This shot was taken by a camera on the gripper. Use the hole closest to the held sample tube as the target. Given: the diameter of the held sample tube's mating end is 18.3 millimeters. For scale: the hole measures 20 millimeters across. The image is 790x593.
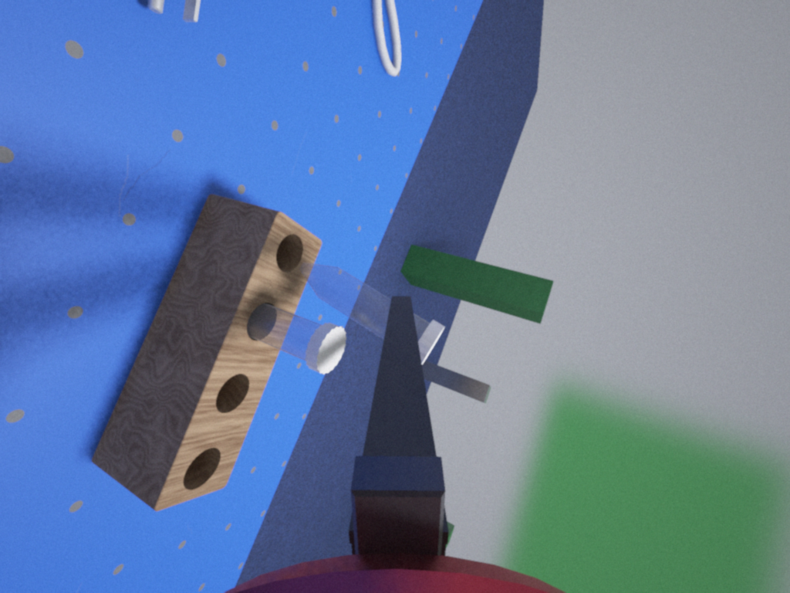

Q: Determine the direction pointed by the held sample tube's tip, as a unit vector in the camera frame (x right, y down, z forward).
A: [-0.84, -0.51, 0.18]
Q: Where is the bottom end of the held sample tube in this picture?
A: (302, 266)
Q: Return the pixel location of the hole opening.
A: (290, 253)
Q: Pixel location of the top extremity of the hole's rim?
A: (296, 234)
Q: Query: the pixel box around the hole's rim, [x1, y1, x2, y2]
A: [276, 234, 303, 272]
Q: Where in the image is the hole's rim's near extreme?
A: (277, 249)
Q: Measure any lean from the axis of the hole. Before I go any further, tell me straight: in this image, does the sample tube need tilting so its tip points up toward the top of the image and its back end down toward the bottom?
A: No
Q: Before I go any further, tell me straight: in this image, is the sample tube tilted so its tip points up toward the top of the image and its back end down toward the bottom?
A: Yes
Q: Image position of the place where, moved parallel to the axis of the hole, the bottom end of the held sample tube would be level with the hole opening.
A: (289, 262)
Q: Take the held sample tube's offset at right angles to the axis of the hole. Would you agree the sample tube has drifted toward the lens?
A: No
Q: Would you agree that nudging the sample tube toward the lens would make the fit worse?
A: No
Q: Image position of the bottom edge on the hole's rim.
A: (284, 271)
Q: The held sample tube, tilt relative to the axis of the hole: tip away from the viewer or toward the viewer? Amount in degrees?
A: 11° toward
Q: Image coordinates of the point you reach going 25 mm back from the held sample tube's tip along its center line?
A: (342, 291)
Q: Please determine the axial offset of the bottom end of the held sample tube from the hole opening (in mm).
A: 8.8
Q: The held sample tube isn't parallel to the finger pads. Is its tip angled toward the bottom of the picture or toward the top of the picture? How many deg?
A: 23° up
